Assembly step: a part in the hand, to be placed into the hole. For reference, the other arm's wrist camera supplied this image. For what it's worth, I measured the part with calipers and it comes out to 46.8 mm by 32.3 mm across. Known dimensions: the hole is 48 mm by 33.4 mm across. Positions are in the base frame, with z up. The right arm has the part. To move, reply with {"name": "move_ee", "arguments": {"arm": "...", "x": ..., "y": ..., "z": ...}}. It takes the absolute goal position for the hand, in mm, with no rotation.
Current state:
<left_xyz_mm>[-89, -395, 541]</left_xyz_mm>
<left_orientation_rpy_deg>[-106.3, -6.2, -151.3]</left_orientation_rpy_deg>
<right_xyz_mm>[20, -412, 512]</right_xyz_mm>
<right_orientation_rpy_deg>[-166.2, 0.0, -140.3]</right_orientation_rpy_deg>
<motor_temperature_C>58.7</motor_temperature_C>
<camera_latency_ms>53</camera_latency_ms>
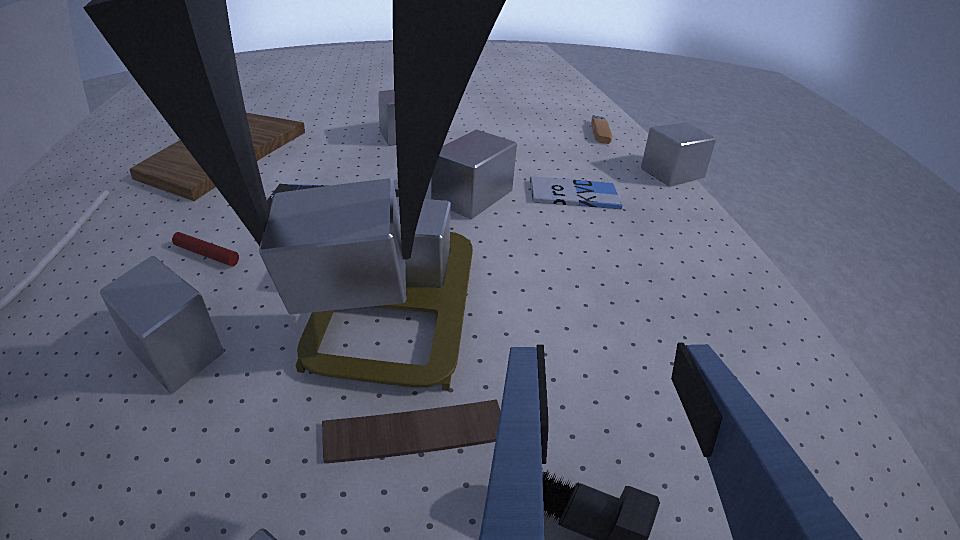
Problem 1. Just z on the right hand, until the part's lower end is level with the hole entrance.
{"name": "move_ee", "arguments": {"arm": "right", "x": 20, "y": -412, "z": 485}}
